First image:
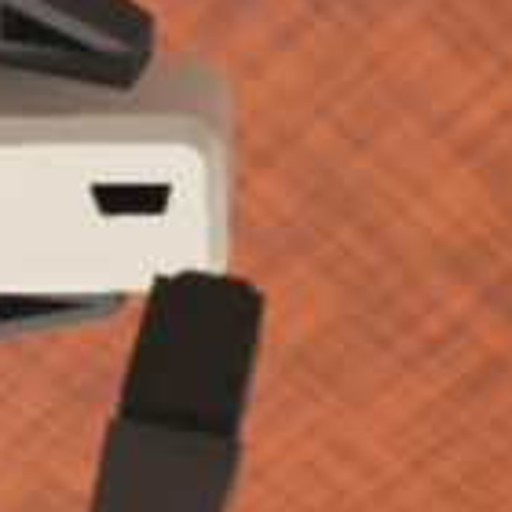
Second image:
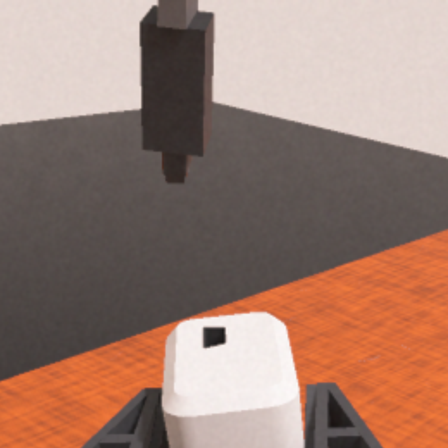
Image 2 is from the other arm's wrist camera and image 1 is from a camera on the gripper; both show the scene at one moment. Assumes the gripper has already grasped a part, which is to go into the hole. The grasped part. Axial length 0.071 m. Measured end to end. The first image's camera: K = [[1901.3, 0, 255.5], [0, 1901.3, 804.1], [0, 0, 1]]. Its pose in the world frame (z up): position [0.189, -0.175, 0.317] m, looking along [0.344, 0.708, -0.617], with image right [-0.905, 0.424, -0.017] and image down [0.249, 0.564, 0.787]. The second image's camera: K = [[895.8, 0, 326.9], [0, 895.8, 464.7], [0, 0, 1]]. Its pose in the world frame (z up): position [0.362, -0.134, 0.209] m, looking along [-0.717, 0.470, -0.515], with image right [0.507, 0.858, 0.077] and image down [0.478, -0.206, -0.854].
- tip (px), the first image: [216, 284]
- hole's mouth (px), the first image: [131, 199]
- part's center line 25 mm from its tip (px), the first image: [165, 477]
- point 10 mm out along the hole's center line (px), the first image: [123, 248]
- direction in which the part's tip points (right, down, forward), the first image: [0.15, -0.79, 0.60]
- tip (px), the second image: [177, 176]
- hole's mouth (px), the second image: [214, 336]
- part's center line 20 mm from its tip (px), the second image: [178, 27]
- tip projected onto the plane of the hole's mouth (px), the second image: [199, 313]
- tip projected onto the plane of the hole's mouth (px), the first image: [225, 176]
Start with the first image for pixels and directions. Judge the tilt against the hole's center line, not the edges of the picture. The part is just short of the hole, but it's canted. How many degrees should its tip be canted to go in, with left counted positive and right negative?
+6°
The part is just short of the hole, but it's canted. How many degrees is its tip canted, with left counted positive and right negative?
-6°
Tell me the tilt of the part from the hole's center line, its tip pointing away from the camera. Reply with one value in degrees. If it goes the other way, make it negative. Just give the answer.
-10
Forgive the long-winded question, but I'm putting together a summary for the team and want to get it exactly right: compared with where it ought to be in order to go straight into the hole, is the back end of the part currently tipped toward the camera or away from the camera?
Away
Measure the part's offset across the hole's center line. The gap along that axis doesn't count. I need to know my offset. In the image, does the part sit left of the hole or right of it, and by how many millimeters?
Right of it, 9 mm
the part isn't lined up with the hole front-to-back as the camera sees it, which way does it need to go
back, away from the camera
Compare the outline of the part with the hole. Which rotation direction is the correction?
Counterclockwise
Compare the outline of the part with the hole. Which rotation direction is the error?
Clockwise
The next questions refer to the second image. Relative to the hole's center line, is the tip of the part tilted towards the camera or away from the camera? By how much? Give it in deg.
away, 8°
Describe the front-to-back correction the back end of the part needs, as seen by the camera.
Leaning away from the camera
